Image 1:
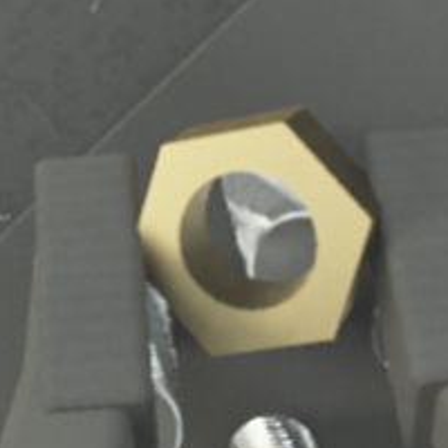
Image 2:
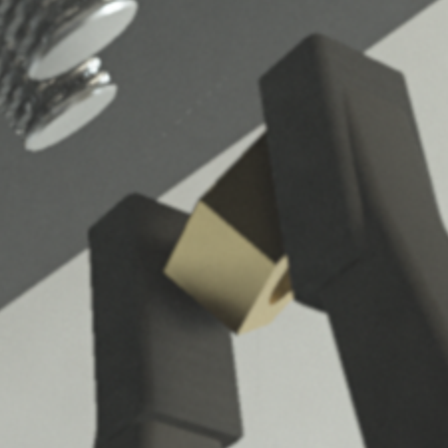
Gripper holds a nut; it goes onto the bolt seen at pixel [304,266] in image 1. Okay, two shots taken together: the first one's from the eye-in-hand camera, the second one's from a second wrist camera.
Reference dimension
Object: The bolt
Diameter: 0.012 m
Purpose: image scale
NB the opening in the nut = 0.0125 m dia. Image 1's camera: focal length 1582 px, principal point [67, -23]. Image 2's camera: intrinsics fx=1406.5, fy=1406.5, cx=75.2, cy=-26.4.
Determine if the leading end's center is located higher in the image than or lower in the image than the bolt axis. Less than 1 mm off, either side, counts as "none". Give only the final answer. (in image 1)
Higher
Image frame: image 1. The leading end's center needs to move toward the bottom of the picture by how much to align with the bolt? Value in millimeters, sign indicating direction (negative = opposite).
9
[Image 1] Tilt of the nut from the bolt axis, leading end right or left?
Right
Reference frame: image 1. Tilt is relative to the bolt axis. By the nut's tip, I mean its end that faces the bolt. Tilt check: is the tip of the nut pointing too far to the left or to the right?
right
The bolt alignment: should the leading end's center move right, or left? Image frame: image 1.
Right
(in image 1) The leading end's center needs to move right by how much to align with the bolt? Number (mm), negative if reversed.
5
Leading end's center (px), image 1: [270, 215]
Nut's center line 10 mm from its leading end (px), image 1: [247, 240]
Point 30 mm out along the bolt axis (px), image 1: [345, 361]
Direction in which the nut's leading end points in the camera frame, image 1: [0.32, -0.08, 0.94]
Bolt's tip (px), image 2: [73, 120]
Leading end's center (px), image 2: [233, 195]
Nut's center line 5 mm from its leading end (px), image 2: [269, 225]
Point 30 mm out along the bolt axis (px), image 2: [239, 363]
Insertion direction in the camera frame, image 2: [-0.55, -0.78, 0.28]
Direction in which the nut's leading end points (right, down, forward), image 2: [-0.71, -0.57, 0.41]
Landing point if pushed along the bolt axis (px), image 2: [149, 77]
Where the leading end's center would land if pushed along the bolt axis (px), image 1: [255, 179]
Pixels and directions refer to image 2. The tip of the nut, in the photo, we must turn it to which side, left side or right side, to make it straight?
right
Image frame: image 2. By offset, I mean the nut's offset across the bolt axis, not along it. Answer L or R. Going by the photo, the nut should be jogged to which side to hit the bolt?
L
